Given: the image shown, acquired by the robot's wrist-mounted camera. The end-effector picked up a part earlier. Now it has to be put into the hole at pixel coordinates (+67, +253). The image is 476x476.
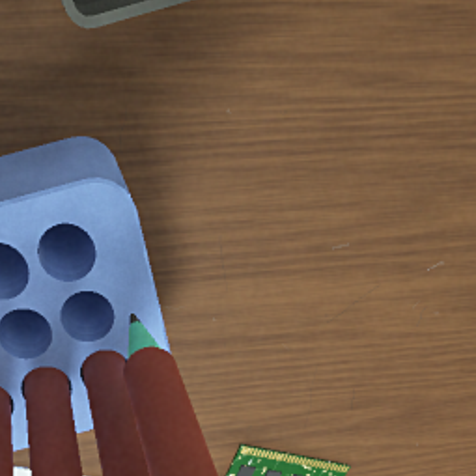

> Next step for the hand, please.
Move the part 14 mm to the left and 18 mm toward the viewer. Then slide it straight in.
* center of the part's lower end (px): (132, 315)
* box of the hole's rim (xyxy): [37, 223, 95, 281]
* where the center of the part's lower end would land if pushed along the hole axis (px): (127, 301)
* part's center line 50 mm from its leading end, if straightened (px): (161, 407)
